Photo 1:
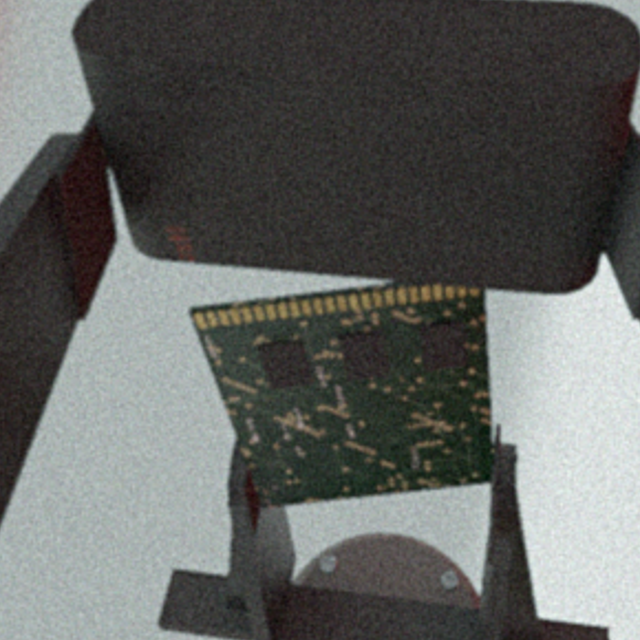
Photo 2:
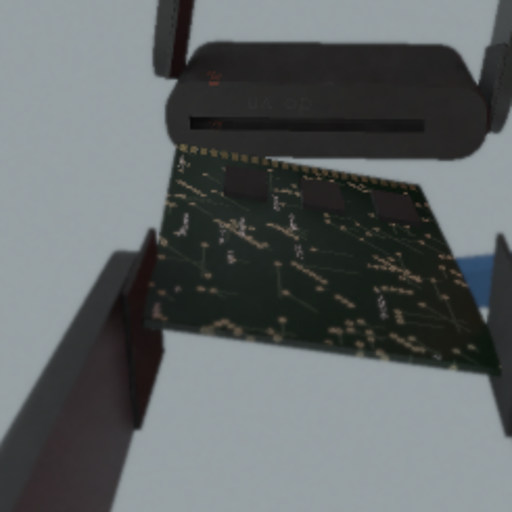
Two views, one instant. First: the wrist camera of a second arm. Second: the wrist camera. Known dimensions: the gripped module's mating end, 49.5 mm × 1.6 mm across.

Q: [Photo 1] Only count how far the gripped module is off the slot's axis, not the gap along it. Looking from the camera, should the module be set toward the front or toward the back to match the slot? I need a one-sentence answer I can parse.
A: It should be set toward the front.
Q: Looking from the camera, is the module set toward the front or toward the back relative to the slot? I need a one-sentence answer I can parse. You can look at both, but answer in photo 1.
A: It is set toward the back.
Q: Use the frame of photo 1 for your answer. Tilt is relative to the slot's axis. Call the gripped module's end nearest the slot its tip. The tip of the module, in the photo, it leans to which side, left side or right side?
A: left
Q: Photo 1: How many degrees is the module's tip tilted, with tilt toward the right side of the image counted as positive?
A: -5°
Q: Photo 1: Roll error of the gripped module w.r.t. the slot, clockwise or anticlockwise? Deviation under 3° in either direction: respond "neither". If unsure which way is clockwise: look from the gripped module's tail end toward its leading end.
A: Clockwise
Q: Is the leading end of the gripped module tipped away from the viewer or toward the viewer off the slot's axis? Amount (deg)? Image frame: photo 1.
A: Away, 1°
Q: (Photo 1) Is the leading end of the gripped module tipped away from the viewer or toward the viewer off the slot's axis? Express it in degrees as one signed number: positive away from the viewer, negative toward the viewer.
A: 1
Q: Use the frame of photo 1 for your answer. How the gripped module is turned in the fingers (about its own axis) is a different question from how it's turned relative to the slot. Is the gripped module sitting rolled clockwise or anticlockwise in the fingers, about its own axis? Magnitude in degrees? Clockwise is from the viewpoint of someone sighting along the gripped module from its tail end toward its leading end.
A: Clockwise, 11°
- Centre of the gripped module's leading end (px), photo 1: (335, 291)
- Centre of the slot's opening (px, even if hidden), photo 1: (333, 231)
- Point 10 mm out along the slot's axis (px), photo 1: (336, 274)
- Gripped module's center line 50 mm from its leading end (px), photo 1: (370, 452)
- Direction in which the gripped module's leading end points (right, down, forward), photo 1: [-0.13, -0.74, -0.66]
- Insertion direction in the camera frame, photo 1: [-0.04, -0.74, -0.67]
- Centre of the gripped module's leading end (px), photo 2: (299, 167)
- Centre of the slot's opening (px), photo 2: (307, 124)
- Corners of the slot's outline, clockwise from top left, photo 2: (189, 116), (425, 119), (424, 133), (190, 129)
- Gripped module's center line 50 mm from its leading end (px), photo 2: (319, 288)
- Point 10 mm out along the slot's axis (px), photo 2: (306, 140)
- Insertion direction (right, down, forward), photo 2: [0.02, -0.43, 0.90]
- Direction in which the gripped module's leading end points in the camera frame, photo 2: [-0.06, -0.43, 0.90]
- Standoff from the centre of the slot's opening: 18.0 mm
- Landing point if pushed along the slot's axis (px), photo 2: (302, 138)
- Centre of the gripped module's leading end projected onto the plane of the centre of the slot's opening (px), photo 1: (329, 216)
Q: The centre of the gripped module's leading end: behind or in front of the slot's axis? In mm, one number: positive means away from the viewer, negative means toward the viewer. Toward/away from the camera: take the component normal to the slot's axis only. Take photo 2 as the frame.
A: 3.1
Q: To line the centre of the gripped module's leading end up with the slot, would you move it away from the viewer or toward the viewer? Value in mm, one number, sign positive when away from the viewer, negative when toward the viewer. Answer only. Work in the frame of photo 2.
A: -3.1
